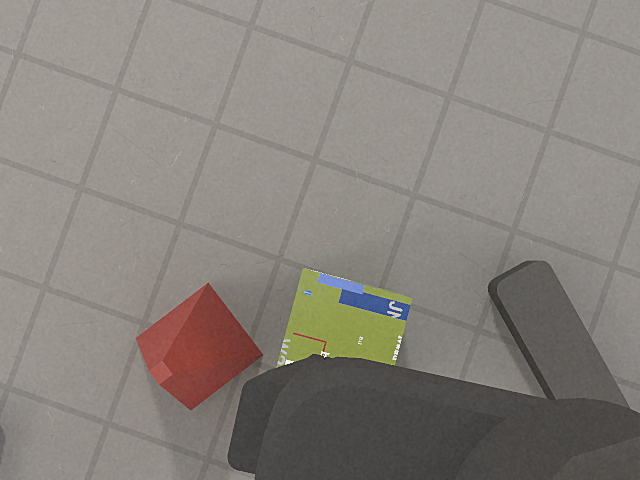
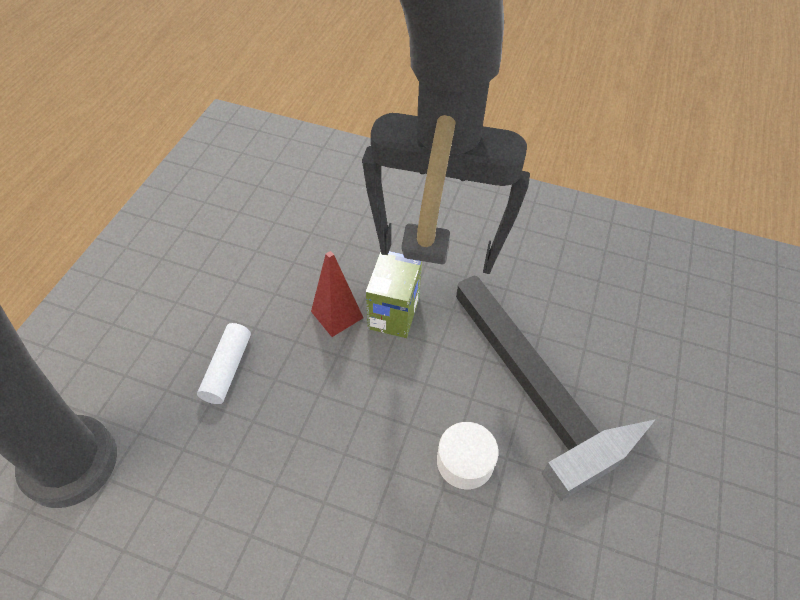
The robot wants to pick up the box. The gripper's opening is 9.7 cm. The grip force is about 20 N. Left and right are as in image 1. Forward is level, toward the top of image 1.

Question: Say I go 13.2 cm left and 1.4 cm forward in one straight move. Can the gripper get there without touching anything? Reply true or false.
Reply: true
